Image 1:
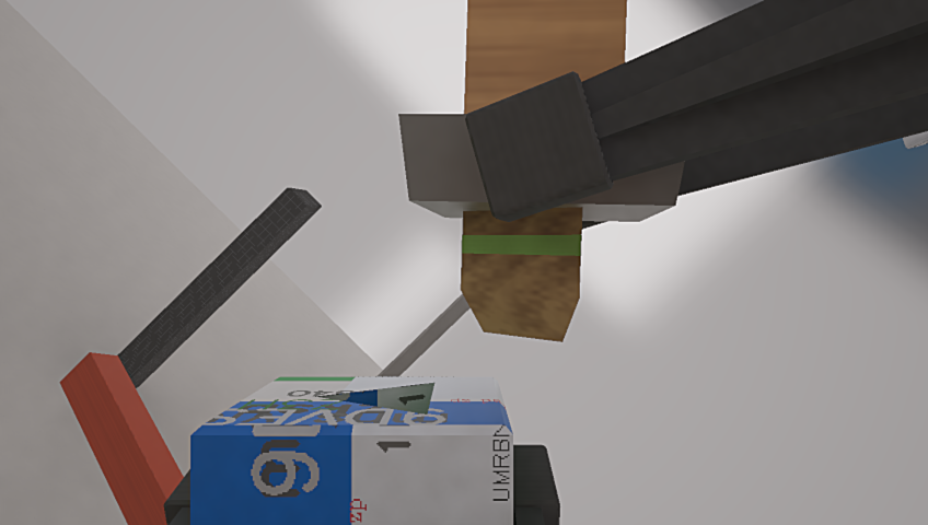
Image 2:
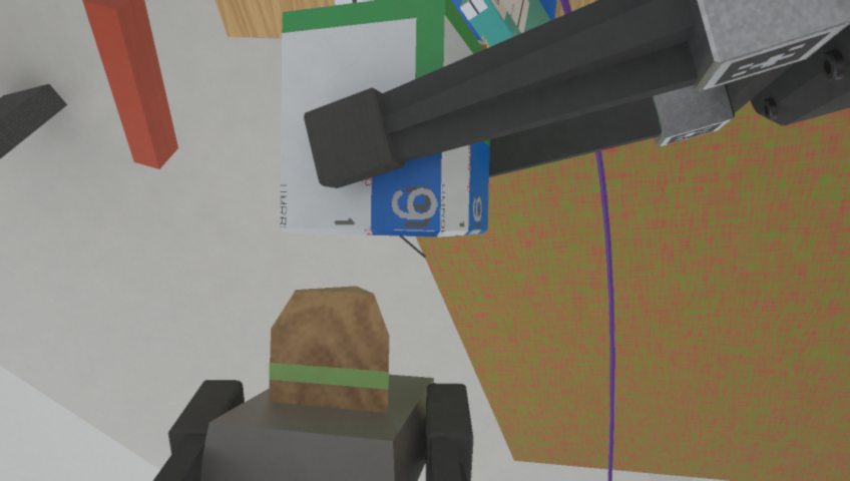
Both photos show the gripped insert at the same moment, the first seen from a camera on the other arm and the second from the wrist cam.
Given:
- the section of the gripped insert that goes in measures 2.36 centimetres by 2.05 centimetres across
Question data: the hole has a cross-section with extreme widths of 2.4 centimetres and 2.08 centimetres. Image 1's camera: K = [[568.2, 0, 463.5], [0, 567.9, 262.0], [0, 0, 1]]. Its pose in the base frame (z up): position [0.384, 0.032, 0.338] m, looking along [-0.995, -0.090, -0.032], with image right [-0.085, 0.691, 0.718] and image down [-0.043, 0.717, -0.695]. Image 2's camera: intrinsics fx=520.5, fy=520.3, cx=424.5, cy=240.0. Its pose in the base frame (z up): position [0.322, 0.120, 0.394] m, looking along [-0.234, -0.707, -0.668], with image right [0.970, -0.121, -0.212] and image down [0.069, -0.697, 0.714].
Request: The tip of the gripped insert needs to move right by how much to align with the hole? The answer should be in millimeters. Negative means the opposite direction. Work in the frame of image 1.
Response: -25.2
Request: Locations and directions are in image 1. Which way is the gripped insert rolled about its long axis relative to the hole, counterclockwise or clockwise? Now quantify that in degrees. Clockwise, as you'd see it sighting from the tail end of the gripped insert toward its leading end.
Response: clockwise, 8°
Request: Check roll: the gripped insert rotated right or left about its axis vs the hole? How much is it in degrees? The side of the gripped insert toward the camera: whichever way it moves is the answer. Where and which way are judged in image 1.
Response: left, 8°
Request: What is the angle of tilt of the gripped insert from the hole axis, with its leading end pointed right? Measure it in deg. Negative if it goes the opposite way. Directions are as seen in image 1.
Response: -2
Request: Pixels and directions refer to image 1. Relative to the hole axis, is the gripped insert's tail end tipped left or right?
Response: right
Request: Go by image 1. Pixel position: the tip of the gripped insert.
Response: (534, 334)
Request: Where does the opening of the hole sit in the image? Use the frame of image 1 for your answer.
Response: (392, 396)
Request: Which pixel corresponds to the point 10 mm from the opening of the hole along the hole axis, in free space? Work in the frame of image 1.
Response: (392, 340)
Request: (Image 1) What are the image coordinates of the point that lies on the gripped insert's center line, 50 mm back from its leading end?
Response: (544, 52)
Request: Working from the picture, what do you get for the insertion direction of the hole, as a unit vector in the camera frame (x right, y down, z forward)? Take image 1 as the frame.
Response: [0.00, 1.00, 0.00]
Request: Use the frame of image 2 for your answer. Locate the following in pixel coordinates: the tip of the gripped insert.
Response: (342, 289)
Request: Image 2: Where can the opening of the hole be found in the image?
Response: (390, 233)
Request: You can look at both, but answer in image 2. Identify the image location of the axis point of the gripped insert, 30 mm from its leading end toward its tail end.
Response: (337, 438)
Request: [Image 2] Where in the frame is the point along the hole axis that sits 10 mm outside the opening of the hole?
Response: (390, 274)
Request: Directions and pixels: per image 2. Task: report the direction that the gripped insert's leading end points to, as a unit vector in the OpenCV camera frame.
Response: [0.03, -1.00, 0.00]
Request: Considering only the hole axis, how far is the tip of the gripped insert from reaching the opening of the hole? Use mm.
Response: 10.9 mm
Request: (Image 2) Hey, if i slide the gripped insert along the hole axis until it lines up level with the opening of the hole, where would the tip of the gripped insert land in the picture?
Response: (343, 235)
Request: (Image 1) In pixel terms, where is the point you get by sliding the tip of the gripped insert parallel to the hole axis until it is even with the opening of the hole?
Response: (535, 396)
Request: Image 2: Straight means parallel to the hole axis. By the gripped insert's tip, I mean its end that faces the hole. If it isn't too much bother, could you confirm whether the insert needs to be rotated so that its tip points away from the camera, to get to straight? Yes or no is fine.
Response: No
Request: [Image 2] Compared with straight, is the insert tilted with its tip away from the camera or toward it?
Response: It's tilted with its tip away from the camera.
